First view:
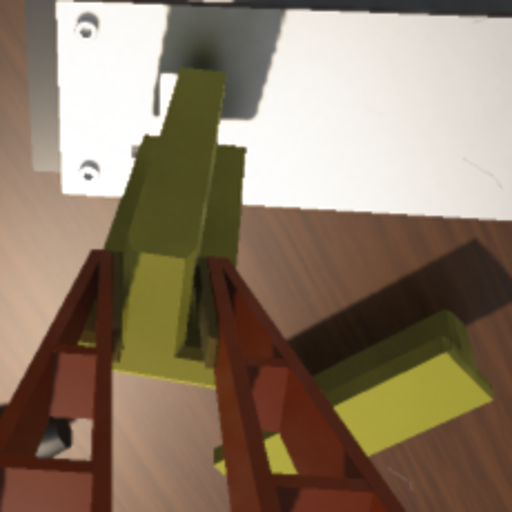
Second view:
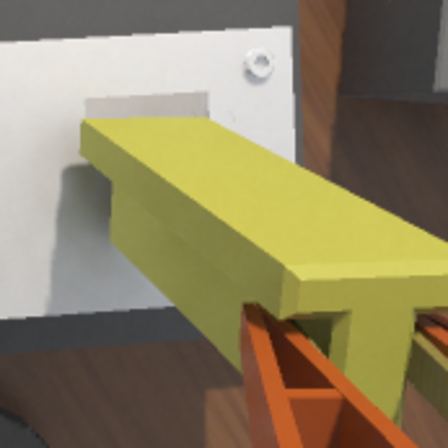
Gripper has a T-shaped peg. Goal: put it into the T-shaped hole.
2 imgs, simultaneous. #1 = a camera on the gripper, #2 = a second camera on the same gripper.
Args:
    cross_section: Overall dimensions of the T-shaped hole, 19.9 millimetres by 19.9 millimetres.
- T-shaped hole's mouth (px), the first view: (181, 119)
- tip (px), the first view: (197, 117)
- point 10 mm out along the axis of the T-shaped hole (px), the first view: (179, 147)
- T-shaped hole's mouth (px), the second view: (149, 157)
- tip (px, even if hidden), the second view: (137, 177)
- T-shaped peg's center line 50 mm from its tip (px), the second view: (277, 285)
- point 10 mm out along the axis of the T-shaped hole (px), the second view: (167, 160)
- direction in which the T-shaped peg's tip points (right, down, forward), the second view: [-0.15, -0.26, 0.95]
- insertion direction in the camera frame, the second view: [-0.08, -0.07, 0.99]
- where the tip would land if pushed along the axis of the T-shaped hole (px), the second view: (131, 176)
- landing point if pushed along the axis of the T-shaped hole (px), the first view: (198, 107)

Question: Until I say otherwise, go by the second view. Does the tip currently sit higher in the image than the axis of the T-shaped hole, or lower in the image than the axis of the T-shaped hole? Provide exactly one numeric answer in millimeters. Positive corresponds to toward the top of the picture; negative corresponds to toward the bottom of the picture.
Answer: -3.5

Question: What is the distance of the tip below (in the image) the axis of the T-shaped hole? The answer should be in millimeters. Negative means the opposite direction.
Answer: 3.5

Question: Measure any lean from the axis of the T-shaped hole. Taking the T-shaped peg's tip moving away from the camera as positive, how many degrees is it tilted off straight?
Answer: -6°

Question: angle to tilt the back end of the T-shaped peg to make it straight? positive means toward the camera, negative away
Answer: +6°

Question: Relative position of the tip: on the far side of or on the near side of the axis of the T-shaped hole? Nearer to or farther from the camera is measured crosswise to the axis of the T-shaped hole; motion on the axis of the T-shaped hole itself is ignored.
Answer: near side

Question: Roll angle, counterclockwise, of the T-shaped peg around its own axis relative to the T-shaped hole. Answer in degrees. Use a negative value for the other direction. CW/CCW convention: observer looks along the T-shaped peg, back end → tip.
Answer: -3

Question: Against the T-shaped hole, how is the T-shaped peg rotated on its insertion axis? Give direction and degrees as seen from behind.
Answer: Clockwise 3°

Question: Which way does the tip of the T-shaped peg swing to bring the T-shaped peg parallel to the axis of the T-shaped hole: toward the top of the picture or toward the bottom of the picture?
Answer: down

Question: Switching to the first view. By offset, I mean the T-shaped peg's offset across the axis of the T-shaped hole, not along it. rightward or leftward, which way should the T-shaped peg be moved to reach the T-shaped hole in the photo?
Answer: leftward

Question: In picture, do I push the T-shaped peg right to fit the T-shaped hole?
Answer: No

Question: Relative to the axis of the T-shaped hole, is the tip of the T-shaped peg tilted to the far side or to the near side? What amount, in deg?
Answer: far side, 11°

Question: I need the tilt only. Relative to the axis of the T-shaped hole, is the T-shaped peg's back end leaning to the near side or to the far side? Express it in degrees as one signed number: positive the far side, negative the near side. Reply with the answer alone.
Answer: -11
